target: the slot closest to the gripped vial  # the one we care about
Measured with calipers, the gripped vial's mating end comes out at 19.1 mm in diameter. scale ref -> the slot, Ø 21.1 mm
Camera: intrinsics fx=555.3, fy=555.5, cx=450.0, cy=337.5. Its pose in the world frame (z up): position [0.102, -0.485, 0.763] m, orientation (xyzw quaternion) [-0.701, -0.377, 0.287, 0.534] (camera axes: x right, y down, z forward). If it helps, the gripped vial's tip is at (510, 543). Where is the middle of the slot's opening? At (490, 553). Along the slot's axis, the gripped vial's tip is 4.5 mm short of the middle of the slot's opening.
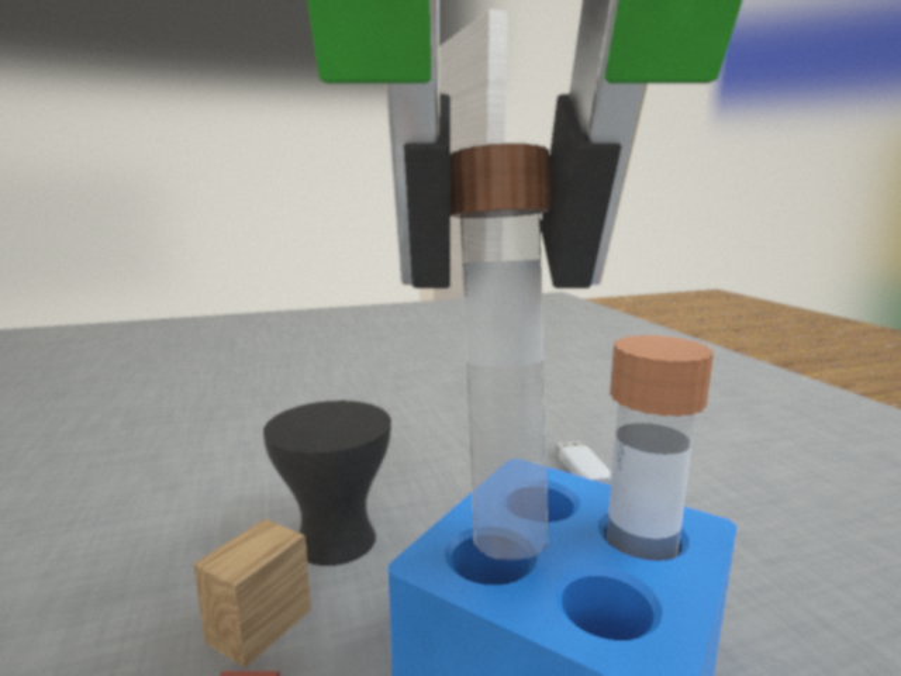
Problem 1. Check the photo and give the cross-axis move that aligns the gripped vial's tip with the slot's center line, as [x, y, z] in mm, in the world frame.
[-4.2, -3.3, 0.0]

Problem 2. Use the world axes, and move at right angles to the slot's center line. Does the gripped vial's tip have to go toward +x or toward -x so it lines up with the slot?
-x

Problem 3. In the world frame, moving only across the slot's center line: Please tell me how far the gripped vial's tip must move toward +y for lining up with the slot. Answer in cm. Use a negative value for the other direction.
-0.33

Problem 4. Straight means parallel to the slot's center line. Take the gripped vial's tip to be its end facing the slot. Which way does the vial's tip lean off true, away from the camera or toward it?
Toward

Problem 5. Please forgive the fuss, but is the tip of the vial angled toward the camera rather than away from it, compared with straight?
Yes
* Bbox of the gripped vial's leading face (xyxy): [478, 527, 544, 560]
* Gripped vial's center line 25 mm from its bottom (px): (507, 450)
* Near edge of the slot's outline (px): (489, 580)
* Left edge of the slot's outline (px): (451, 550)
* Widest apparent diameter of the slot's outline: 79 px
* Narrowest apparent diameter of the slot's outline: 51 px
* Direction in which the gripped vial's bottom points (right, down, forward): [0.05, 0.99, 0.13]
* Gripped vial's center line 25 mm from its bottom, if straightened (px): (513, 455)
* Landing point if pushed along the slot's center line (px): (510, 557)
